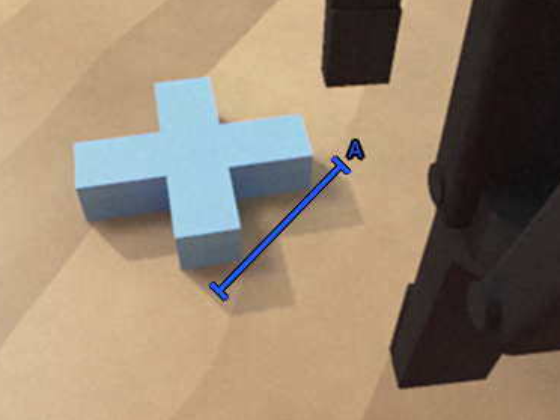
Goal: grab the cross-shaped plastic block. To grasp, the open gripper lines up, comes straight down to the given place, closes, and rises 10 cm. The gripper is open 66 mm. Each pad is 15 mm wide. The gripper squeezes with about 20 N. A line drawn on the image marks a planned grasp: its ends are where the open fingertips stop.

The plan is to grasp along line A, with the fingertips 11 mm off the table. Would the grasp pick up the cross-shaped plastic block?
No
